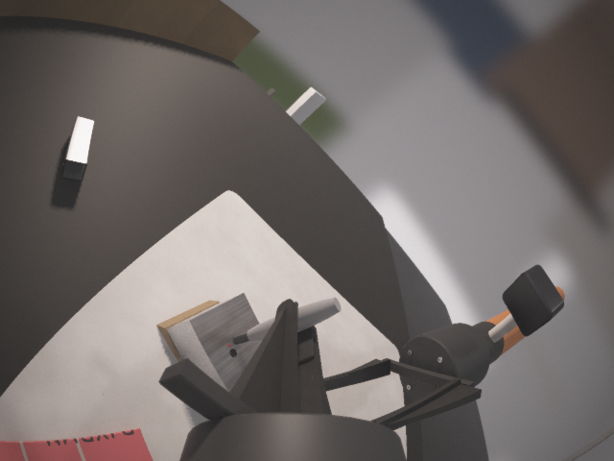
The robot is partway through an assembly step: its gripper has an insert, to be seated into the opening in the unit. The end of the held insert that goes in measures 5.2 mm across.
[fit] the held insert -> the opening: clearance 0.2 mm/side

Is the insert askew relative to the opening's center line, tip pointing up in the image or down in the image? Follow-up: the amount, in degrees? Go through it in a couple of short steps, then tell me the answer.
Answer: Tip at [235, 341]
50 mm back along its center line: [302, 317]
If it were straight, that would be at [298, 323]
The difference has a component of 4.8 px up in the image
At about 1.89 px/mm, that's 4.8 / 1.89 = 2.5 mm
Its back end leans asin(2.5 / 50) = 3° that way, so its tip points down in the image
Answer: down, 3°

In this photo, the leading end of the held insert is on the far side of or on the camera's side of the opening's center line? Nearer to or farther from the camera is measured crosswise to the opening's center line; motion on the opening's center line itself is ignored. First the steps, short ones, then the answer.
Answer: Tip at [235, 341], opening at [233, 353]
Gap along the axis ≈ 0.5 mm
Pushed straight in, it lands at [235, 341]
Its miss has a component of 4.9 px away from the camera
Scale that way ≈ 1.21 px/mm
Offset = 4.9 / 1.21 = 4.0 mm
Answer: far side

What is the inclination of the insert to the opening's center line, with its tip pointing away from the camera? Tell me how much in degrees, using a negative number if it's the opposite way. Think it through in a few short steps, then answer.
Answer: If it were straight, the insert would be seen about 41° from end-on
It's seen about 48° from end-on
Its back end leans 48 - 41 = 7° away from the camera, so its tip points towards the camera
Answer: -7
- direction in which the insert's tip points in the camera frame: [-0.84, 0.45, 0.31]
